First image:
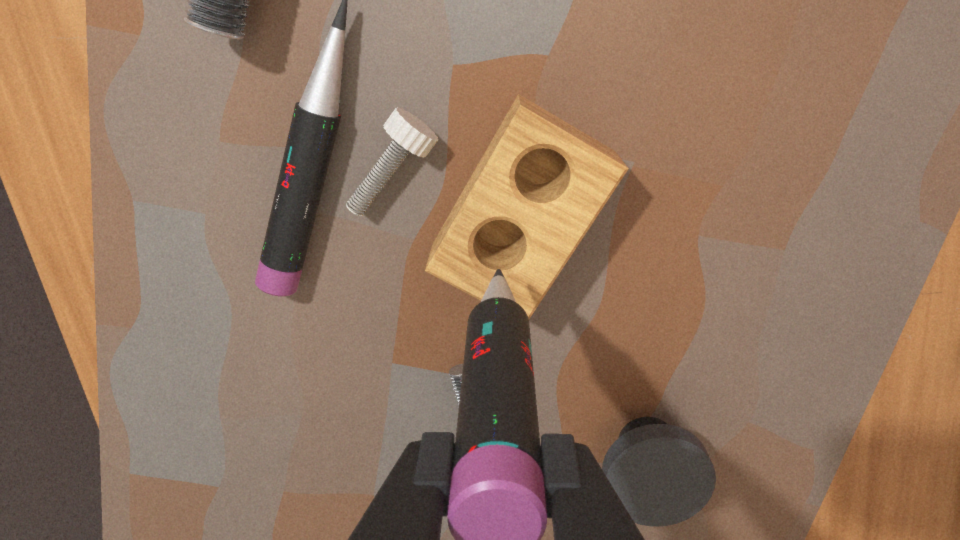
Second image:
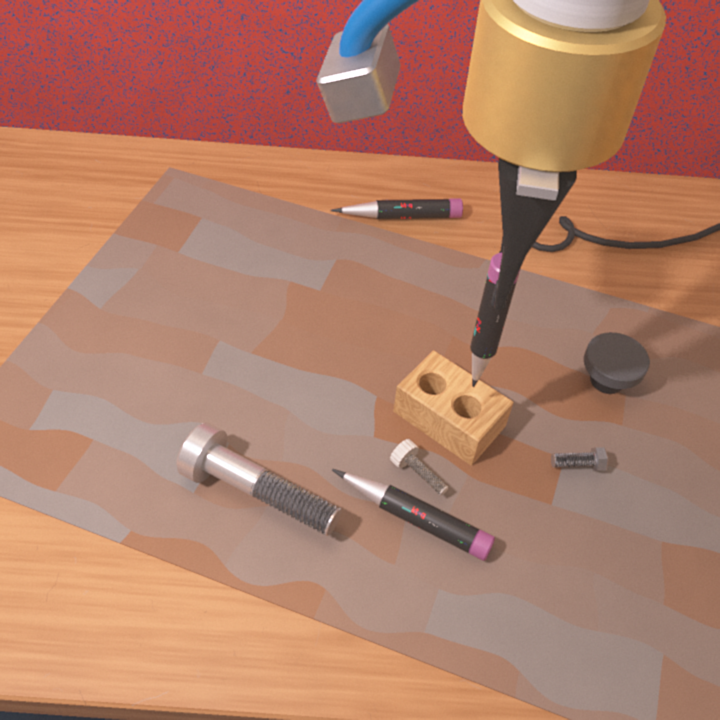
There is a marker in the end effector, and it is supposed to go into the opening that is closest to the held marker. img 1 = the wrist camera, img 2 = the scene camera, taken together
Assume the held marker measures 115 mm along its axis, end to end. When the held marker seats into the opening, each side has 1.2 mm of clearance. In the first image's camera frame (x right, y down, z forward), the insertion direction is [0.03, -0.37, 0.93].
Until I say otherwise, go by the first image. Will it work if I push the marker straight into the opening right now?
Yes. It's lined up and straight, so slide it straight in.
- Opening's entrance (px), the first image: (499, 247)
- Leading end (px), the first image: (498, 271)
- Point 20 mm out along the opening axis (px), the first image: (499, 267)
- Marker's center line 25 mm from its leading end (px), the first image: (498, 302)
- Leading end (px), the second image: (473, 386)
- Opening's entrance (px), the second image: (467, 405)
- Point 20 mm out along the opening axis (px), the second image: (472, 387)
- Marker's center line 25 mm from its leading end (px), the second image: (479, 363)
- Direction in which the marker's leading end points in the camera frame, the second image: [-0.05, 0.62, 0.78]
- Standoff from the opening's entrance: 21.9 mm
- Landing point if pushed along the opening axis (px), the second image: (468, 405)
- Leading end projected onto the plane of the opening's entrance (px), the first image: (498, 248)
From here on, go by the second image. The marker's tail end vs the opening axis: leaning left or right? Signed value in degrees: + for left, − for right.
0
